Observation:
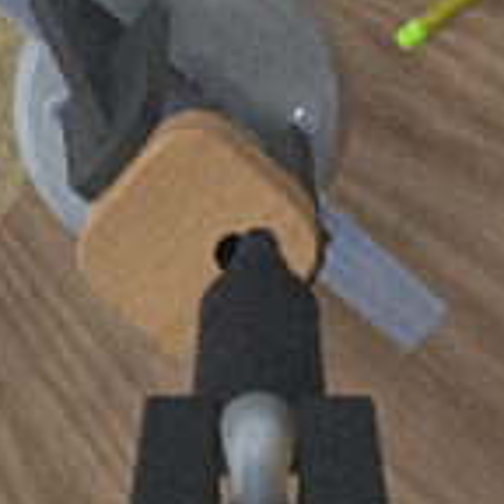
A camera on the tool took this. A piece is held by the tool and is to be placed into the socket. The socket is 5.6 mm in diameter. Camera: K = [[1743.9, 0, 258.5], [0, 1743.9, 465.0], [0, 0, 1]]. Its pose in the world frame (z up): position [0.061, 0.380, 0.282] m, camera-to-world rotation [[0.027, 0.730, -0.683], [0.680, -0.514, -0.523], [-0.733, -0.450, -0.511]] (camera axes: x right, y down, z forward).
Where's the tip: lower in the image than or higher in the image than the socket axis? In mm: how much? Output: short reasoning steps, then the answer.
Tip at (259, 245), socket at (235, 253)
Gap along the axis ≈ 17.3 mm
Pushed straight in, it lands at (258, 214)
Its miss has a component of 39.5 px up in the image
Scale that way ≈ 7.51 px/mm
Offset = 39.5 / 7.51 = 5.3 mm
Final answer: Higher, 5.3 mm
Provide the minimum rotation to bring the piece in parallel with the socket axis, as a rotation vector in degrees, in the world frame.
[0, -4, 4]
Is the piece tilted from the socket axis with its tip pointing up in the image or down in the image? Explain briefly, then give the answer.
Tip at (259, 245)
50 mm back along its center line: (259, 420)
If it were straight, that would be at (261, 369)
The difference has a component of 51.5 px down in the image
At about 10.03 px/mm, that's 51.5 / 10.03 = 5.1 mm
Its tail end leans asin(5.1 / 50) = 6° that way, so its tip points up in the image
Final answer: Up
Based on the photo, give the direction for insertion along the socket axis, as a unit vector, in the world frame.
[-0.90, -0.31, -0.32]
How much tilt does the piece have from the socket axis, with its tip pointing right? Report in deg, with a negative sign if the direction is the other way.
0
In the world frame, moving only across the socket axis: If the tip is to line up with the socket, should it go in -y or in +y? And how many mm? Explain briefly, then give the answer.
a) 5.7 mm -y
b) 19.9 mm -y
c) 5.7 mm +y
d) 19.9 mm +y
Move right ≈ -3.1 mm, along [0.02, 0.68, -0.73]
Move down in the image ≈ 5.3 mm, along [0.44, -0.67, -0.60]
y: -3.1 × 0.68 + 5.3 × -0.67 = -5.7 mm
Final answer: a
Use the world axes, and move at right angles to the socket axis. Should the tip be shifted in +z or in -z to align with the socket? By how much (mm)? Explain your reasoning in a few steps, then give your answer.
Move right ≈ -3.1 mm, along [0.02, 0.68, -0.73]
Move down in the image ≈ 5.3 mm, along [0.44, -0.67, -0.60]
z: -3.1 × -0.73 + 5.3 × -0.6 = -0.9 mm
Final answer: -z, 0.9 mm
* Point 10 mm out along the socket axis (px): (234, 272)
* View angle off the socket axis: 14°
